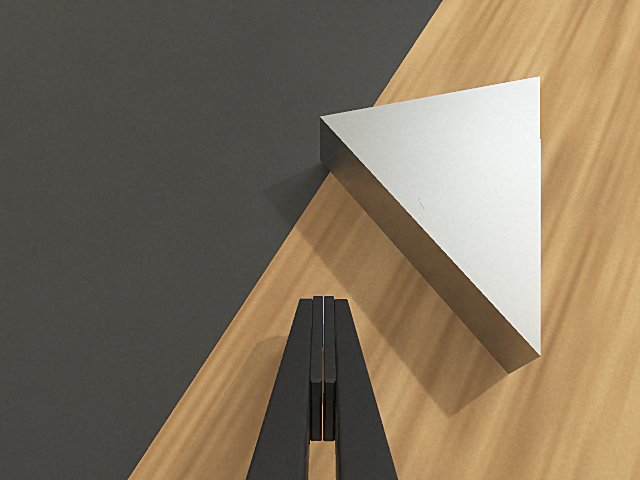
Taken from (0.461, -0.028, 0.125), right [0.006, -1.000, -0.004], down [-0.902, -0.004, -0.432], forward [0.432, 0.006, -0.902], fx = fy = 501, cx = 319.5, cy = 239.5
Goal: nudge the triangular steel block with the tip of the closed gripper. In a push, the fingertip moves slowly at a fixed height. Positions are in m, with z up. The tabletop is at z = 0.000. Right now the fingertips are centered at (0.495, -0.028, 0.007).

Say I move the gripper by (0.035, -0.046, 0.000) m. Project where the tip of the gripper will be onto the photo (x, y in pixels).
(493, 197)

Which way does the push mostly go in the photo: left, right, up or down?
right

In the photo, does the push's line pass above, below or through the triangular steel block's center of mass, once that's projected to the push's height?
Below it

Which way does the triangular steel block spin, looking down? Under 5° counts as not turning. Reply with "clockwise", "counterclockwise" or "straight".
counterclockwise
